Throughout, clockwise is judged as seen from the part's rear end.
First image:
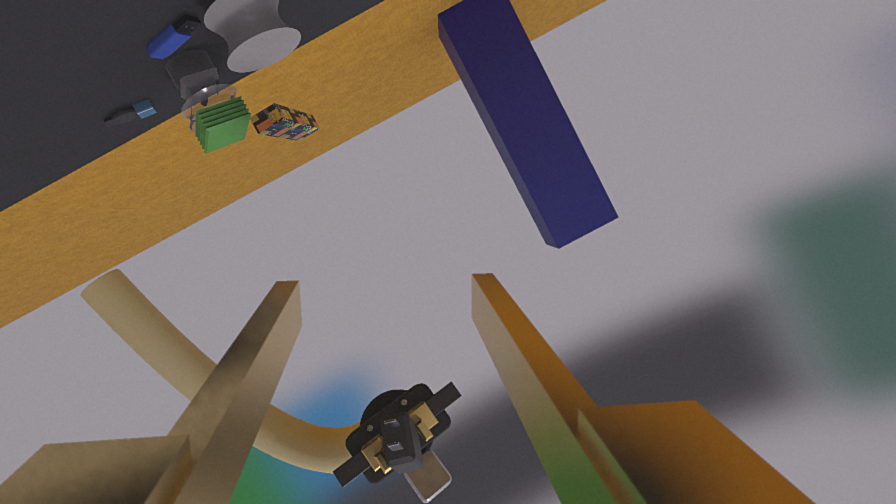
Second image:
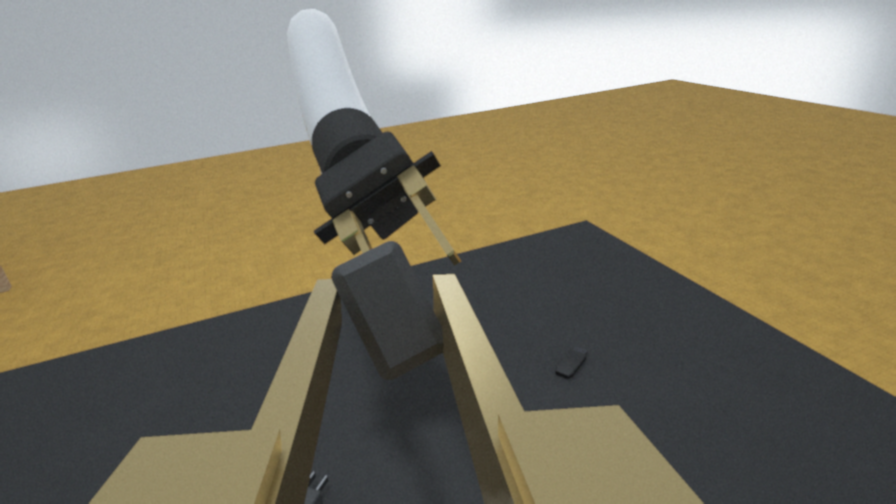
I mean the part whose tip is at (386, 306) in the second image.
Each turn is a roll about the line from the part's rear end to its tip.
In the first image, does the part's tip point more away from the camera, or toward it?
Toward
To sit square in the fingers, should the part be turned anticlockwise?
No
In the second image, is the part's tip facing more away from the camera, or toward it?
Away
